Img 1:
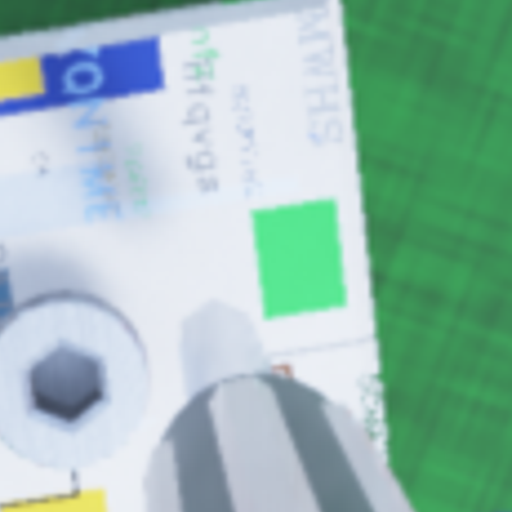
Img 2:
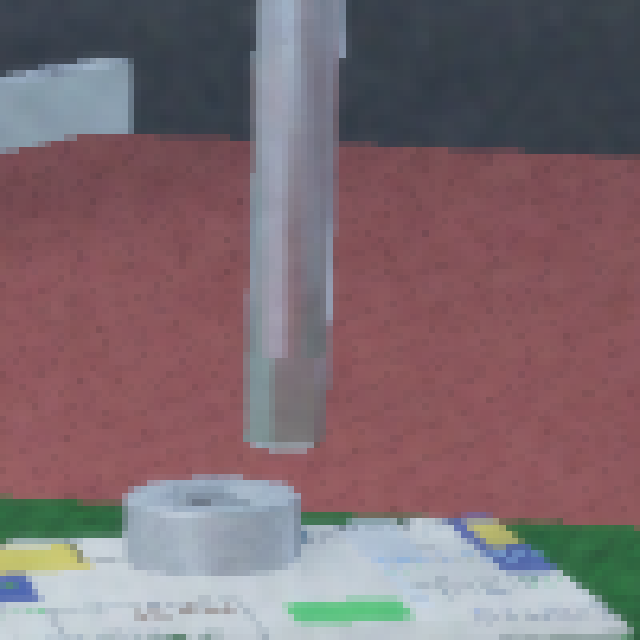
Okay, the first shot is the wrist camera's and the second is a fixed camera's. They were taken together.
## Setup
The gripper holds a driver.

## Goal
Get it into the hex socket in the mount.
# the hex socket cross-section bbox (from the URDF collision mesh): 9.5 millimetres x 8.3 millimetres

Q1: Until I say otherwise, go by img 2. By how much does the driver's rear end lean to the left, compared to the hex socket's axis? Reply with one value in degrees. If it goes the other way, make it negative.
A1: -1

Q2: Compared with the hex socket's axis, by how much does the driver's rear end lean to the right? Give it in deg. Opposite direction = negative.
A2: 1

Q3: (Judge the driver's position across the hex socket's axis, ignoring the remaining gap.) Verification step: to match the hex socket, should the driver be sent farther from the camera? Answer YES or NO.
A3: YES

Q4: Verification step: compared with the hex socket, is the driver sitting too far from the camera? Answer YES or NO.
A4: NO

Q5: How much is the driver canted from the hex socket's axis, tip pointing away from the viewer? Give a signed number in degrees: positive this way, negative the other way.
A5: 0
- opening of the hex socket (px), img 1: (65, 386)
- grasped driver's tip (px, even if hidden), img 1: (215, 337)
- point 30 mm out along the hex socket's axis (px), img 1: (60, 441)
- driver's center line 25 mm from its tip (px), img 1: (226, 373)
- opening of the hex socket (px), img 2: (212, 494)
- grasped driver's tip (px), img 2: (285, 444)
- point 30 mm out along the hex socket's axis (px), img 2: (211, 226)
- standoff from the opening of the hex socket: 8.9 mm
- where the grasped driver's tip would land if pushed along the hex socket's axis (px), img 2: (284, 525)
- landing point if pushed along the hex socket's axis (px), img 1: (212, 324)

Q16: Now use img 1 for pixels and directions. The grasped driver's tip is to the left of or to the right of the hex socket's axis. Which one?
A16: right
